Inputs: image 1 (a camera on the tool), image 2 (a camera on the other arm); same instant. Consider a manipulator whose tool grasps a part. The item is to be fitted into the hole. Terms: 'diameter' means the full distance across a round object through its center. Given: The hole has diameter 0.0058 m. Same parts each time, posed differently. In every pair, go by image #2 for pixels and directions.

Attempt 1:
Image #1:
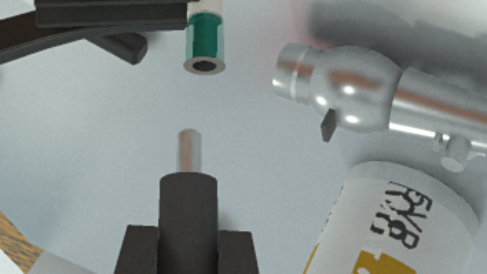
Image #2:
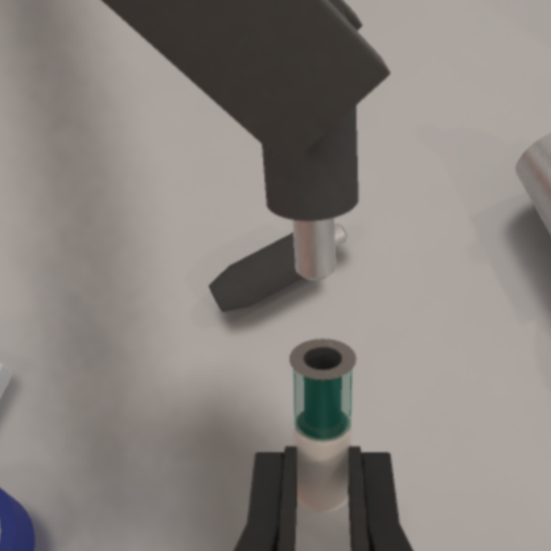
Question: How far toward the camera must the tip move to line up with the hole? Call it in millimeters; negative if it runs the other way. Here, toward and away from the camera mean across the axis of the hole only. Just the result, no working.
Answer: -3
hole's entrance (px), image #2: [322, 358]

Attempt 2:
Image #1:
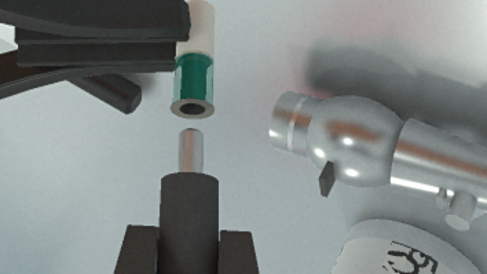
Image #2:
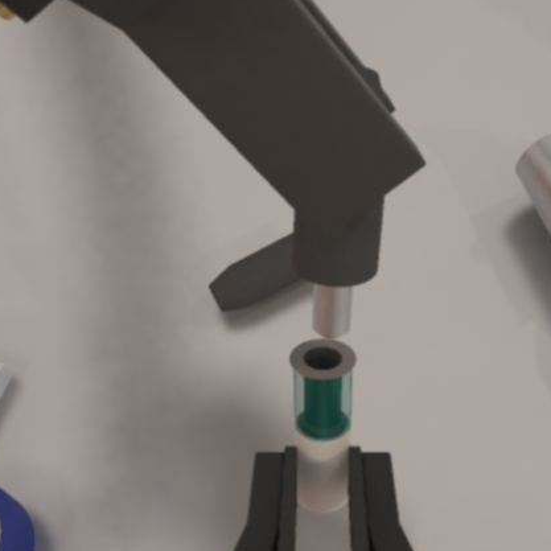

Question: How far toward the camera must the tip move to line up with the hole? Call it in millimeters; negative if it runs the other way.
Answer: 0
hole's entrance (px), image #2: [322, 358]

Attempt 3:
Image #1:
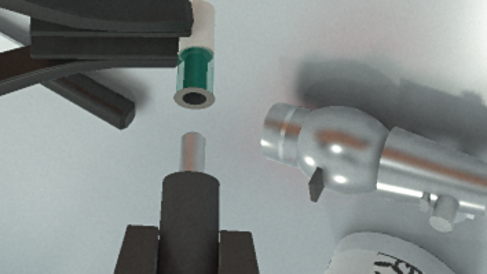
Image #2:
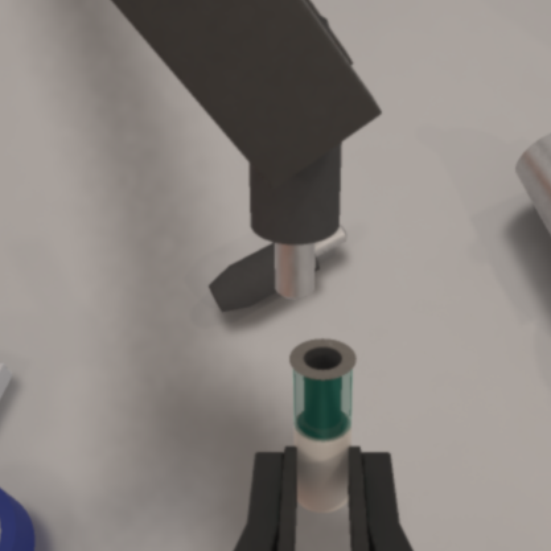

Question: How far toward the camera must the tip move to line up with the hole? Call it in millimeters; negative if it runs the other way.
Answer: 0
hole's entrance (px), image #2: [322, 358]

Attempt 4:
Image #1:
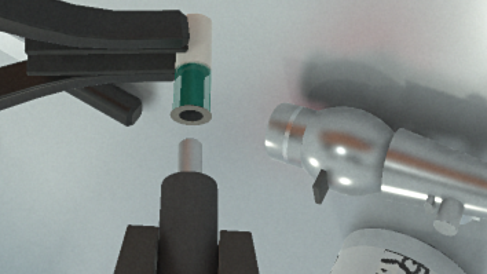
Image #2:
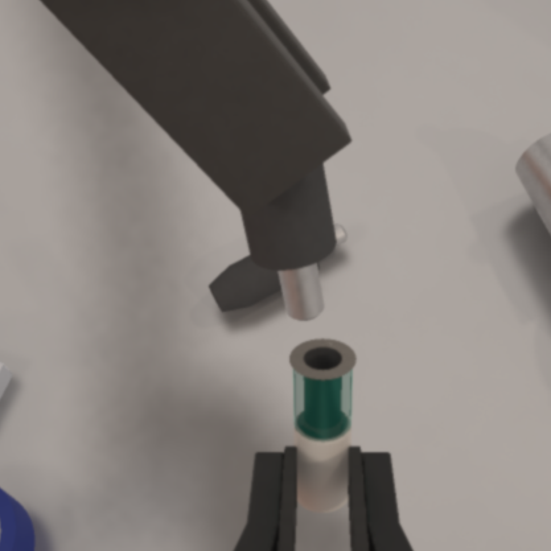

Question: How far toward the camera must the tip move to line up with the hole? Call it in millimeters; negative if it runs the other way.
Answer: 0
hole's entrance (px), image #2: [322, 358]

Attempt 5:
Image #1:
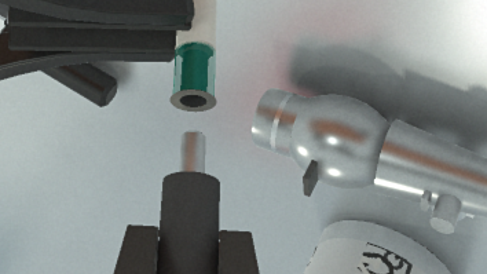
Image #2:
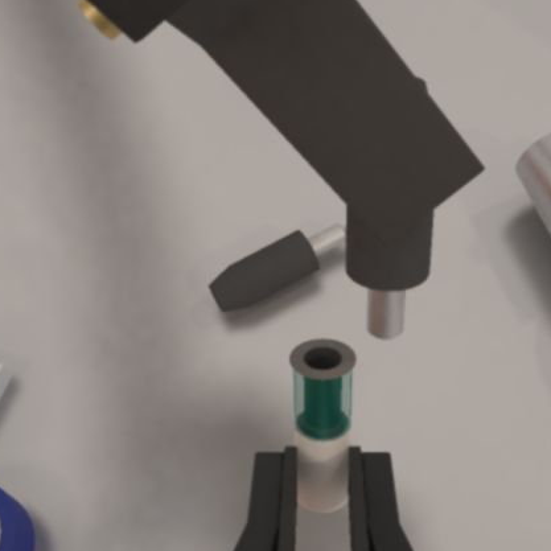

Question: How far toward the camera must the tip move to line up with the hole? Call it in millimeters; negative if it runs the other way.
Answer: +3
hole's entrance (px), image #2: [322, 358]

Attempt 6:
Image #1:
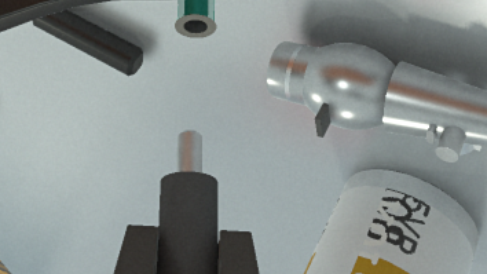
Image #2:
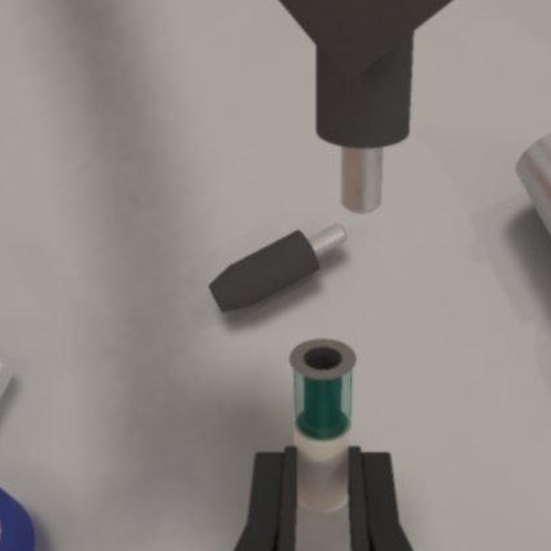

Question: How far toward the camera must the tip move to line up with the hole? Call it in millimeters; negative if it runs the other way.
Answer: 0
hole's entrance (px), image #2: [322, 358]
